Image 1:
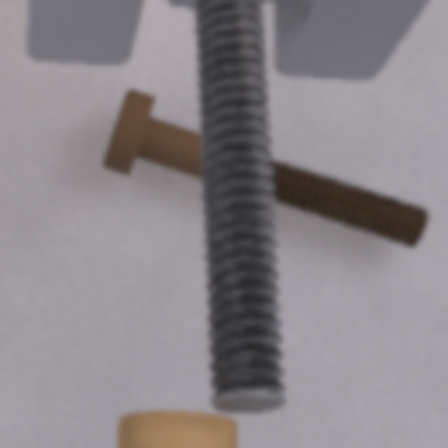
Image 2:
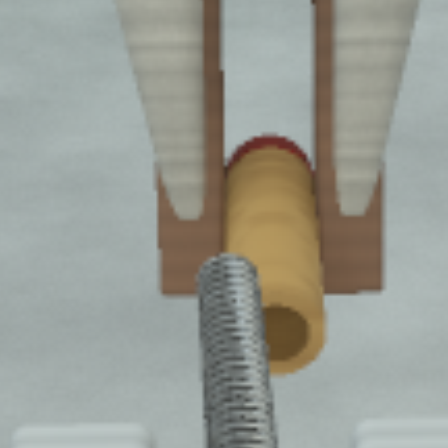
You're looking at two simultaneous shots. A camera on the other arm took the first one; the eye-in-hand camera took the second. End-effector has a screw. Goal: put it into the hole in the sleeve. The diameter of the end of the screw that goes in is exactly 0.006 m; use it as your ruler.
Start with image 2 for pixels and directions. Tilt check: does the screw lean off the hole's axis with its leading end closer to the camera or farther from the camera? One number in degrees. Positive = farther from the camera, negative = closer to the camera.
-3
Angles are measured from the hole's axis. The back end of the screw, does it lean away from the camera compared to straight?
Yes
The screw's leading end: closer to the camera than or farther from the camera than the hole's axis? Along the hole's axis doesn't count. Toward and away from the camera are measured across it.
closer
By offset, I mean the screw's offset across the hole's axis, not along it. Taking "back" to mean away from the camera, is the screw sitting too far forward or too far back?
too far forward
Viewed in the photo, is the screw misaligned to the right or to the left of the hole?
Left
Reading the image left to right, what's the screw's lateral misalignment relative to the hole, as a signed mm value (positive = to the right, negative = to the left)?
-4.5 mm
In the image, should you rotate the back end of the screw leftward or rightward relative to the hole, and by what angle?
Leftward, 3°
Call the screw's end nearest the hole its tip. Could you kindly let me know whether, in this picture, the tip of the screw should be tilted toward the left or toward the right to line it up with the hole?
The tip should be tilted toward the right.
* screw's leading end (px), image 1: (248, 406)
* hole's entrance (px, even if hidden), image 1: (177, 421)
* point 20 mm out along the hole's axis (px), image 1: (183, 197)
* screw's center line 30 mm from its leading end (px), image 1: (231, 65)
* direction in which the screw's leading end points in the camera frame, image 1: [-0.02, 0.96, -0.29]
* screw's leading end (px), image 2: (227, 277)
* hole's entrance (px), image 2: (275, 334)
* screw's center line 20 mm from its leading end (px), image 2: (239, 416)
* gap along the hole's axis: 0.3 mm
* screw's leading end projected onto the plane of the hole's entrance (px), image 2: (227, 275)
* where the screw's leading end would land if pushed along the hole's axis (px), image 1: (248, 410)
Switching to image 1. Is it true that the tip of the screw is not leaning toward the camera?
No
